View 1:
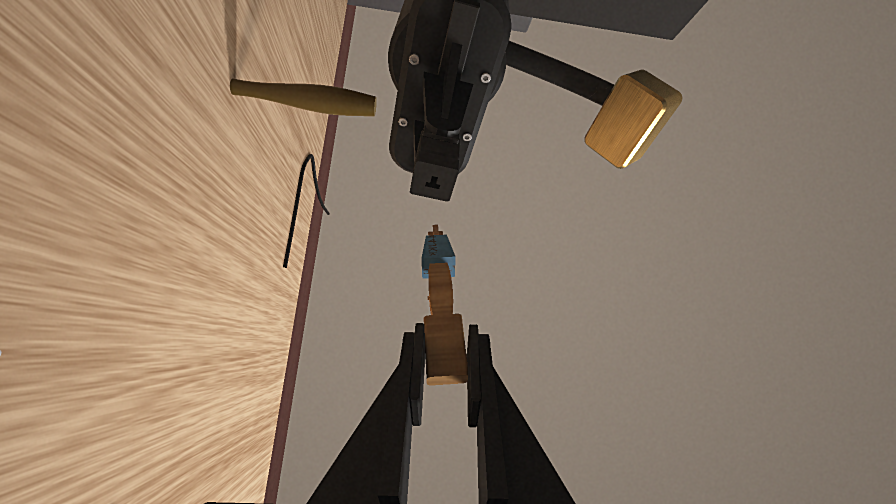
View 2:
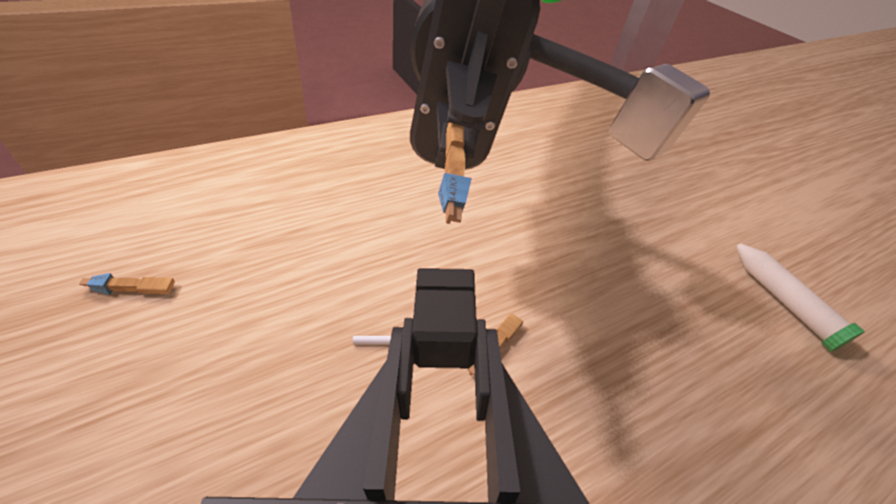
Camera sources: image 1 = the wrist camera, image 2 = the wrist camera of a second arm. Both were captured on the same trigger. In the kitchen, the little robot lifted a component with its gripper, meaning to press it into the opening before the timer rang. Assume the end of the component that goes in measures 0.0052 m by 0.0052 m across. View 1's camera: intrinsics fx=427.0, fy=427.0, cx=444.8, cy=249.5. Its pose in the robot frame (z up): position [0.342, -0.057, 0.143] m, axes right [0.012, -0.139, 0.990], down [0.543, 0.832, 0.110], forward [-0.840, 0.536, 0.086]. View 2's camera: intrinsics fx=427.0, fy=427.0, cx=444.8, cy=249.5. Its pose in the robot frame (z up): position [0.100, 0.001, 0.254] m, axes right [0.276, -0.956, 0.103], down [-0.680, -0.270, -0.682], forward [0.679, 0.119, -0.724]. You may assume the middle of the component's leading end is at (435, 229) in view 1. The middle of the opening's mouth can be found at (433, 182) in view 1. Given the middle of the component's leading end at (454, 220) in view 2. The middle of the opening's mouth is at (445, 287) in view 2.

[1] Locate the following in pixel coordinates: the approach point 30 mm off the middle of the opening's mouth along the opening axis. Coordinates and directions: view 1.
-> (427, 235)
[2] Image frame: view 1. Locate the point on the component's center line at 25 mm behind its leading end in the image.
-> (440, 286)
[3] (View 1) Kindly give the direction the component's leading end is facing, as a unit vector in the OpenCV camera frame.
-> [-0.07, -0.75, 0.65]
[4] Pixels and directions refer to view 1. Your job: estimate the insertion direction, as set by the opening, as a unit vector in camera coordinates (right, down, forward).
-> [0.06, -0.74, 0.67]
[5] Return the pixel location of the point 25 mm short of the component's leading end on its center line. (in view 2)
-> (454, 172)
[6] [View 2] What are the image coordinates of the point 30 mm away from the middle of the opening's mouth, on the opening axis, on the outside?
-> (446, 223)
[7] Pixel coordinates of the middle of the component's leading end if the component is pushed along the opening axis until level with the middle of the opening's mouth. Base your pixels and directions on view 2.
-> (454, 282)
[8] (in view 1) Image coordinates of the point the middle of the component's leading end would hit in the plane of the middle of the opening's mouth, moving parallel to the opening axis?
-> (440, 178)
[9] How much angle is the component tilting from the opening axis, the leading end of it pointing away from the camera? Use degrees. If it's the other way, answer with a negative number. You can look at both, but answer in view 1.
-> -0.8
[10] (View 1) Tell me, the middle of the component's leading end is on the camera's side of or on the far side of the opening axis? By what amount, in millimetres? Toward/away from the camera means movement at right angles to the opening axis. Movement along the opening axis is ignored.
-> 2.3 mm to the camera's side
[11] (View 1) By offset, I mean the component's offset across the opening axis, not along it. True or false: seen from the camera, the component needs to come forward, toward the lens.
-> False
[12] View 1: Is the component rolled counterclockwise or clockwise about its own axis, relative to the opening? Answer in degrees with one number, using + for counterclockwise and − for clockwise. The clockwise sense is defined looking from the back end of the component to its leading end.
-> 12.5
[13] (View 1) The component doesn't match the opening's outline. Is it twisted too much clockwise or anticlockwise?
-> anticlockwise
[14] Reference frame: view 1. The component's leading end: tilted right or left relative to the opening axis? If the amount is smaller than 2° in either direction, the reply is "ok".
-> Left
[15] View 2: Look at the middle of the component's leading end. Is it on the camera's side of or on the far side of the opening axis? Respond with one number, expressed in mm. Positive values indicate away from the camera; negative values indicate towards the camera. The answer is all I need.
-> -2.3
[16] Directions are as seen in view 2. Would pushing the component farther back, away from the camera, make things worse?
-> No
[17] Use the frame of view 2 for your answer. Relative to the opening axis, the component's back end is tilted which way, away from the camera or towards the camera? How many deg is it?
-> 7.6° towards
